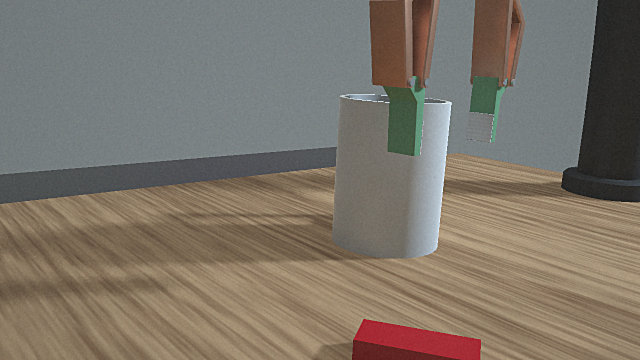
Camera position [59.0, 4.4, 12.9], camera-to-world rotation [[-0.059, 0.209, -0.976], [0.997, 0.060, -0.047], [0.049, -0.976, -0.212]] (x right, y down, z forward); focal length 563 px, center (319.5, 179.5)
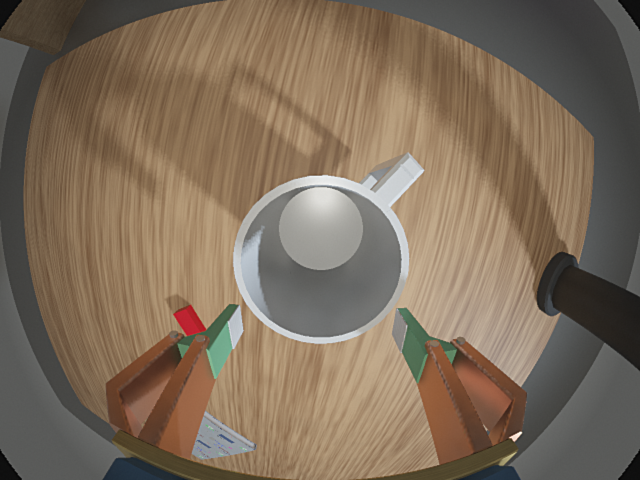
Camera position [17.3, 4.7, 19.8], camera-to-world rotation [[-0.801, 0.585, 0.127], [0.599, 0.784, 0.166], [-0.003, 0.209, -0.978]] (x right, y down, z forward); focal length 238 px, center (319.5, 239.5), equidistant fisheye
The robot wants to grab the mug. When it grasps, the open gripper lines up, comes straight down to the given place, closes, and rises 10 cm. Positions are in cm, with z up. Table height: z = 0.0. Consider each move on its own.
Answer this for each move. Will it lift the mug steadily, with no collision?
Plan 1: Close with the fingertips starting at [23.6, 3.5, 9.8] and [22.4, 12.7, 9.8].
No
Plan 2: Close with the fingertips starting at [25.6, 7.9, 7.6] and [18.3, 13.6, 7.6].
No
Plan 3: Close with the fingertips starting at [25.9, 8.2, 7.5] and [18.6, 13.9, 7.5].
No
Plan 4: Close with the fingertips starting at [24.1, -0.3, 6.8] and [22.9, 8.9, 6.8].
No
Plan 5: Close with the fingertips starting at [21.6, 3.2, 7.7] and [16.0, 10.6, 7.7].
Yes
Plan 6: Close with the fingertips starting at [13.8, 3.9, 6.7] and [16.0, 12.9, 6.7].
Yes
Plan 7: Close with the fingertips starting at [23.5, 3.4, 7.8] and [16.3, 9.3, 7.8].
No
